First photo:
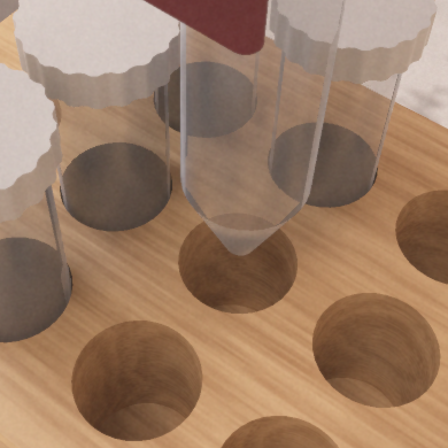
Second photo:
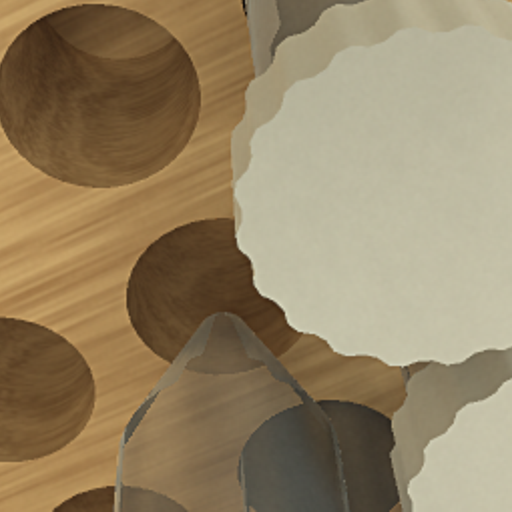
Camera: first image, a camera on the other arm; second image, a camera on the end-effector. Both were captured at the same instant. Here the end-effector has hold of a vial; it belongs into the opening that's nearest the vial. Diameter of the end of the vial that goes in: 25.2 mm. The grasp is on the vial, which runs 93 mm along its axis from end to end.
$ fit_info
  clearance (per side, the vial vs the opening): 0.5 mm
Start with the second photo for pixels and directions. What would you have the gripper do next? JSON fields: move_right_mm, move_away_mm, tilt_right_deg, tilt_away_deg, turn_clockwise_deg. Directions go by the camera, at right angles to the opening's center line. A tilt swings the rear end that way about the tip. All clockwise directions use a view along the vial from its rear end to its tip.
{"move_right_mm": -0.1, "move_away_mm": -0.3, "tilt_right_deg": 0, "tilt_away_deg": 0, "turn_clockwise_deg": 0}
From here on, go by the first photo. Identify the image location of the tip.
(240, 243)
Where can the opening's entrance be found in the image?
(237, 261)
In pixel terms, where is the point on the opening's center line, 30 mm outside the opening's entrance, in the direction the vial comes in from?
(244, 176)
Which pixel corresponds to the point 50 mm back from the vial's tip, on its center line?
(255, 75)
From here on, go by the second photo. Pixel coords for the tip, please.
(223, 331)
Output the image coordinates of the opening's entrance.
(220, 298)
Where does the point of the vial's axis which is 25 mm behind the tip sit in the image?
(229, 475)
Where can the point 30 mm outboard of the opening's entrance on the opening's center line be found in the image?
(227, 460)
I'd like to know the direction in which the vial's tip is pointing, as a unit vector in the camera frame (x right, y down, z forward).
[-0.02, -0.39, 0.92]
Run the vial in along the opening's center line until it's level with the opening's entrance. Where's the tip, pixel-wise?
(221, 300)
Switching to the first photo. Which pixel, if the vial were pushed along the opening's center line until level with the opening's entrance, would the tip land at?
(238, 260)
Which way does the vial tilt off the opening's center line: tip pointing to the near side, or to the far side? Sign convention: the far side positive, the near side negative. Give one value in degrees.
0
